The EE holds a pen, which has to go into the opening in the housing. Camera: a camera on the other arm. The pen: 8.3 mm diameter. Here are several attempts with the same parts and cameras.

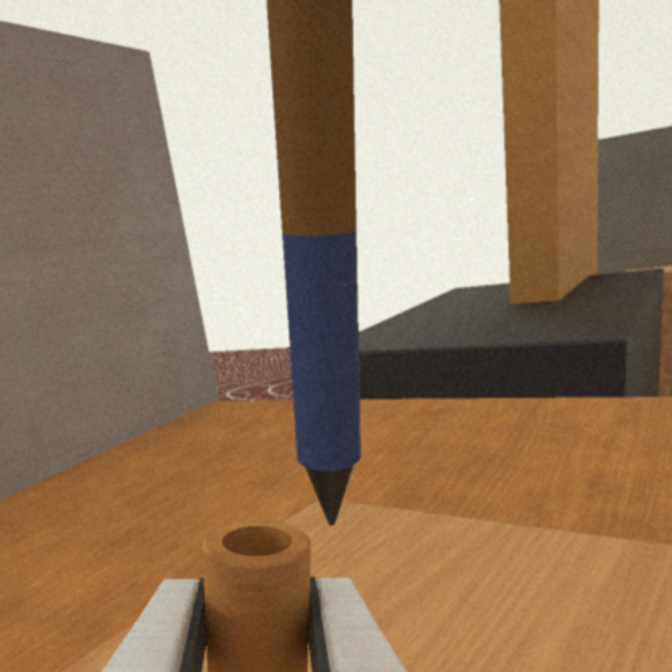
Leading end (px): (331, 524)
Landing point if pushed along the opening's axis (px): (331, 539)

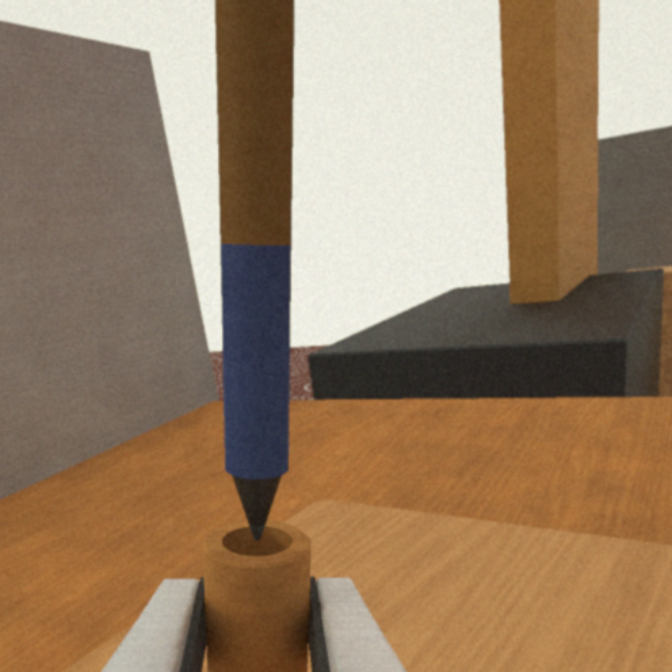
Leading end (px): (257, 539)
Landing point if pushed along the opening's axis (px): (257, 540)

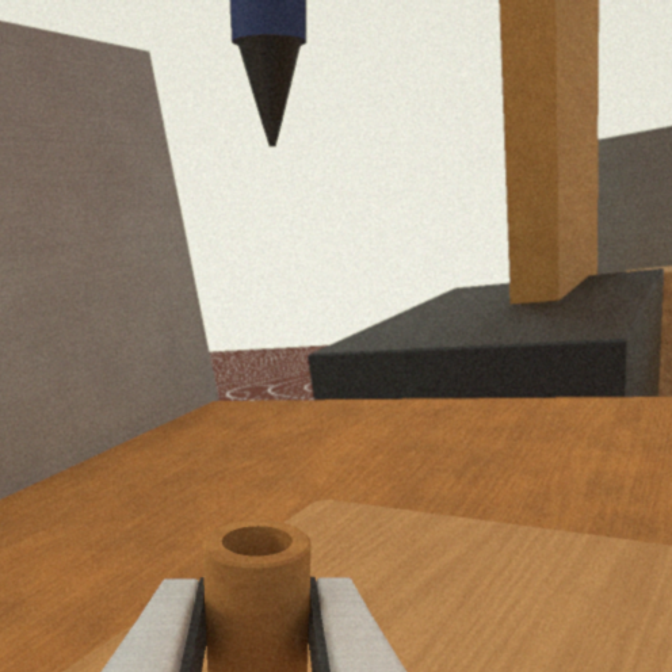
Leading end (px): (272, 146)
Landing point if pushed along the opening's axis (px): (271, 528)

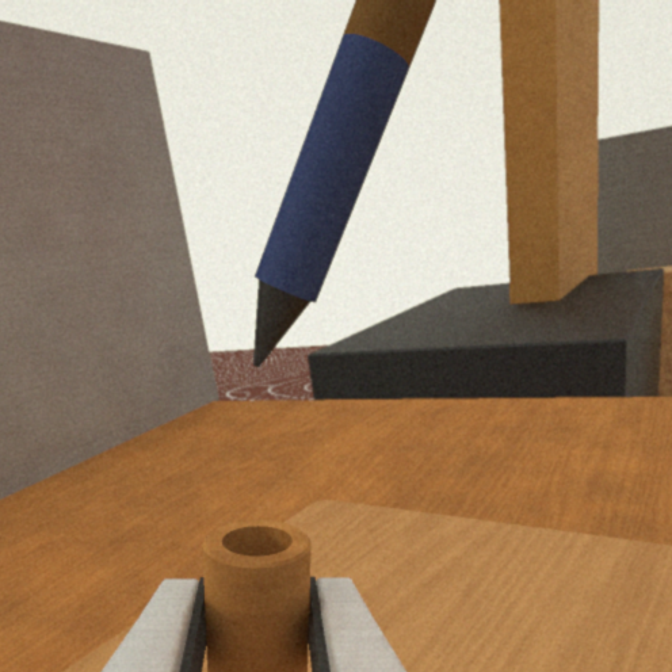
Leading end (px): (256, 366)
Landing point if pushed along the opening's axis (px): (256, 529)

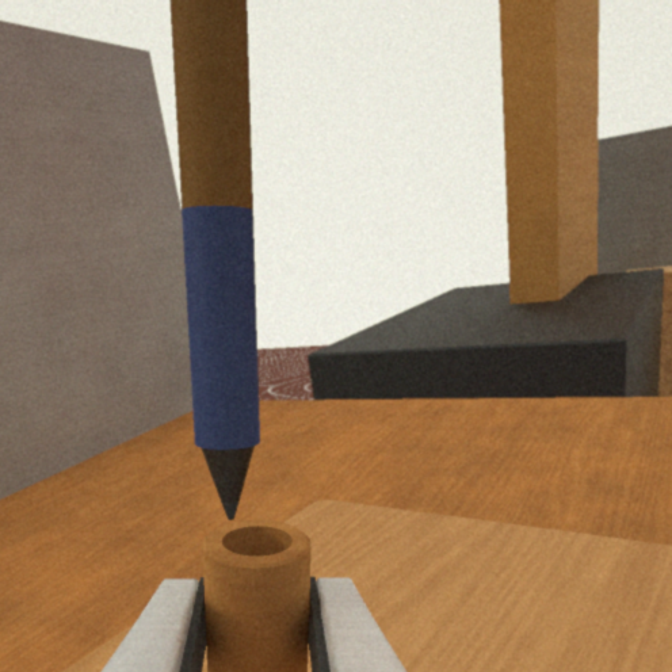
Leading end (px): (231, 519)
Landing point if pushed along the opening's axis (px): (231, 545)

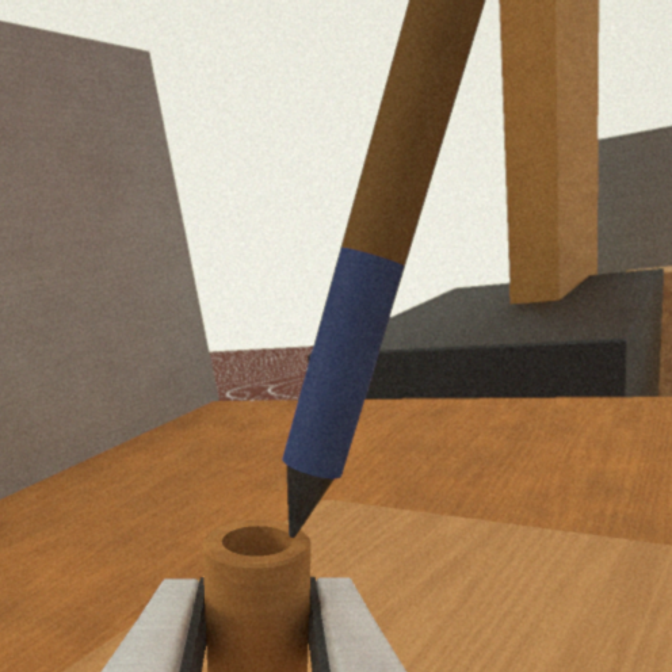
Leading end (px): (291, 536)
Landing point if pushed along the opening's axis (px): (291, 538)
